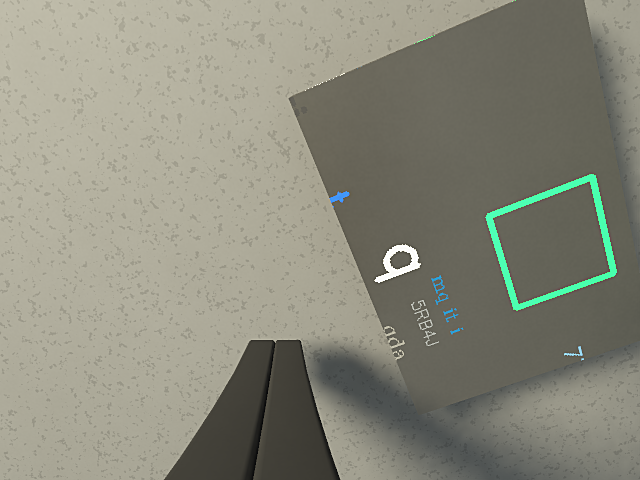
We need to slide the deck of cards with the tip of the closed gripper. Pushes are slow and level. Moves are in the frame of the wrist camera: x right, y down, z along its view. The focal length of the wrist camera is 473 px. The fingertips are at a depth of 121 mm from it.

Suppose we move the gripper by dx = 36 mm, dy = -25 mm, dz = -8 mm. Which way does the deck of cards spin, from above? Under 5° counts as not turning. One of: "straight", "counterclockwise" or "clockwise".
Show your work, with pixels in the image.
The push goes from (276, 357) to (423, 261).
In the image, it goes mostly right.
The center of mass is at (474, 217). Projected to the push's height, it's at (480, 222).
The push's line passes through the center of mass.
Pushing right, through the center of mass, slides it with almost no turn.
Answer: straight
